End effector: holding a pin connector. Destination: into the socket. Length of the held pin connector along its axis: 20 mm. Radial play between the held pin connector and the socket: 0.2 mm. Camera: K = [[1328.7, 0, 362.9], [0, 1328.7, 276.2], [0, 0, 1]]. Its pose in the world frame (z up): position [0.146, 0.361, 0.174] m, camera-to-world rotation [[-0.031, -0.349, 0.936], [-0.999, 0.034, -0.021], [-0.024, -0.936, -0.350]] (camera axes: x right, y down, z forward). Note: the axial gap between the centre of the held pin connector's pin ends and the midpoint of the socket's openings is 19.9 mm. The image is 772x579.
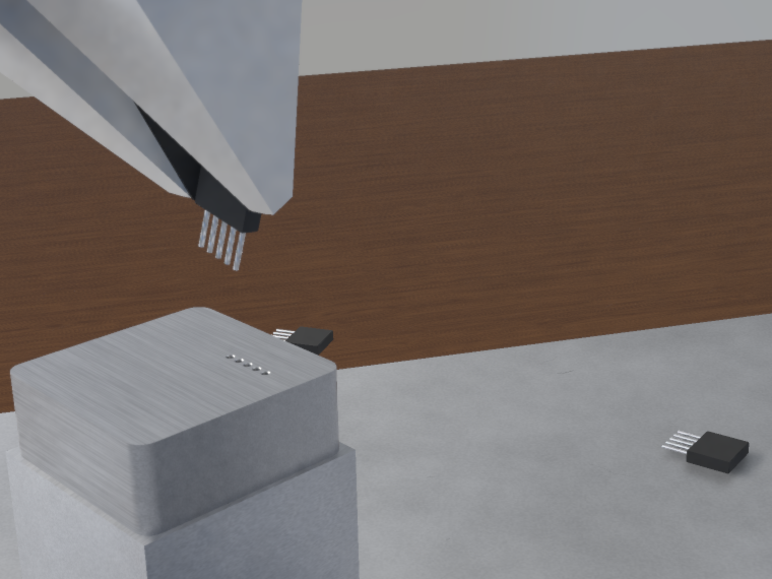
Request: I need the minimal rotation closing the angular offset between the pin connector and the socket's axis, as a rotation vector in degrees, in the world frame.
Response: [-14, 2, 0]
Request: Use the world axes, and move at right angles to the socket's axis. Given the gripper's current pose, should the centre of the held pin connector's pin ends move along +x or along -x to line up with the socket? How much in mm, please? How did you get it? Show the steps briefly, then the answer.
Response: Move right ≈ 3.9 mm, along [0.08, -1.00, 0.00]
Move farther from the camera ≈ -2.1 mm, along [1.00, 0.08, 0.00]
x: 3.9 × 0.08 + -2.1 × 1.0 = -1.8 mm
So: -x, 1.8 mm
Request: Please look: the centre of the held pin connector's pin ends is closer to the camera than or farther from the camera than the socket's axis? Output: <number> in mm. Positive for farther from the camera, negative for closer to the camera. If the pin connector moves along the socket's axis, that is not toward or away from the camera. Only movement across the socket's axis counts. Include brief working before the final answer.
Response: Tip at [218, 257], socket at [247, 364]
Gap along the axis ≈ 19.9 mm
Pushed straight in, it lands at [225, 361]
Its miss has a component of 4.7 px farther from the camera
Scale that way ≈ 2.27 px/mm
Offset = 4.7 / 2.27 = 2.1 mm
So: 2.1
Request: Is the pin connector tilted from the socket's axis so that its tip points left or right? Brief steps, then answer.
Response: Tip at [218, 257]
10 mm back along its center line: [228, 204]
If it were straight, that would be at [214, 202]
The difference has a component of 13.5 px right
At about 5.84 px/mm, that's 13.5 / 5.84 = 2.3 mm
Its tail end leans asin(2.3 / 10) = 13° that way, so its tip points left
So: Left
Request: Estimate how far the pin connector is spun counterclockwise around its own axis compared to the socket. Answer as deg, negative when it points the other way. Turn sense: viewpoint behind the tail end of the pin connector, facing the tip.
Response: 0
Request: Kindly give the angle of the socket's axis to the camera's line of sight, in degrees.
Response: 66°
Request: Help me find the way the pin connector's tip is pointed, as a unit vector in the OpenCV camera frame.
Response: [-0.21, 0.91, 0.37]
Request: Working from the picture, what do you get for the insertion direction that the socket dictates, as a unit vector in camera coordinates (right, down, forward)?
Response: [0.02, 0.94, 0.35]
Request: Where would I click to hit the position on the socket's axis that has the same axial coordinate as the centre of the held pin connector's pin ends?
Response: [241, 260]
